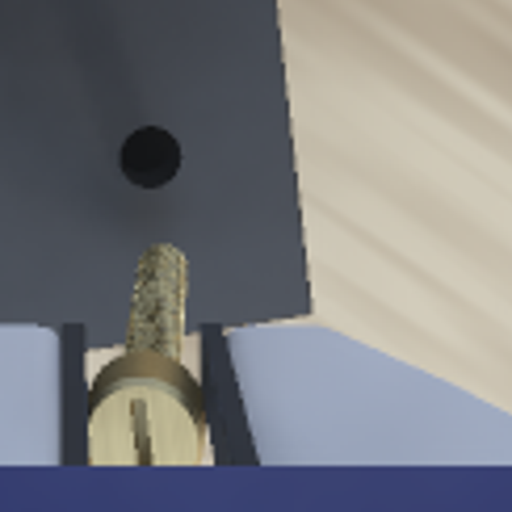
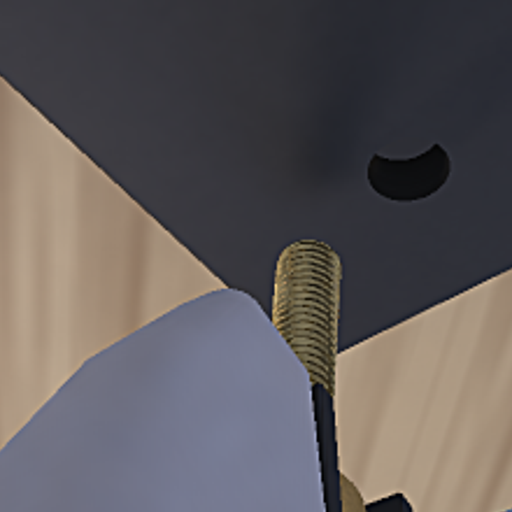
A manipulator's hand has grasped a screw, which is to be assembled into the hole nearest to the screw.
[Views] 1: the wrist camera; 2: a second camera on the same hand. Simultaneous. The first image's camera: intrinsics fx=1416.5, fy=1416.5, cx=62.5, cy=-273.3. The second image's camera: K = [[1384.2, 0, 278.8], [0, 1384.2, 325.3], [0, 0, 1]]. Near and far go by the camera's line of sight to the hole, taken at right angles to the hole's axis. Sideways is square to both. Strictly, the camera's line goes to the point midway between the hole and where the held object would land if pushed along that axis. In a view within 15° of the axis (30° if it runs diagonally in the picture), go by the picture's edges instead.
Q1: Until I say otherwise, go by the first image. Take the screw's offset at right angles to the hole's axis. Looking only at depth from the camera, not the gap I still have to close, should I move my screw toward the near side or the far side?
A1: Toward the near side.

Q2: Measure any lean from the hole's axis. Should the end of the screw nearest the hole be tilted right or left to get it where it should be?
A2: left

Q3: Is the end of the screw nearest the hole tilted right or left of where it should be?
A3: right

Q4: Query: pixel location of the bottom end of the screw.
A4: x=162, y=267

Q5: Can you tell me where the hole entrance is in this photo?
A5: x=150, y=157

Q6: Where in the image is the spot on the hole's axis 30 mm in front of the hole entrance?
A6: x=224, y=320

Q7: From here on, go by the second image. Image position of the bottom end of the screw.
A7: x=309, y=264

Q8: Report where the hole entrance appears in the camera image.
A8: x=408, y=170

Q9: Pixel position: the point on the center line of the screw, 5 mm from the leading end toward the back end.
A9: x=305, y=312

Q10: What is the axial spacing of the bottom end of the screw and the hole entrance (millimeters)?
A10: 4.2 mm

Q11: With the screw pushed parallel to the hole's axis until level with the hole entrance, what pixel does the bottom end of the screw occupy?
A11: x=305, y=218

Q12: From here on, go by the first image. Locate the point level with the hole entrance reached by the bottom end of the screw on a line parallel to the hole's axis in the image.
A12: x=154, y=247

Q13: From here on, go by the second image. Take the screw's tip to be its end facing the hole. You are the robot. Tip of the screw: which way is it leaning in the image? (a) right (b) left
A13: a

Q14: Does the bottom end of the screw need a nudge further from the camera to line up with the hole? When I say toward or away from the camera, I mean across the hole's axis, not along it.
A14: no
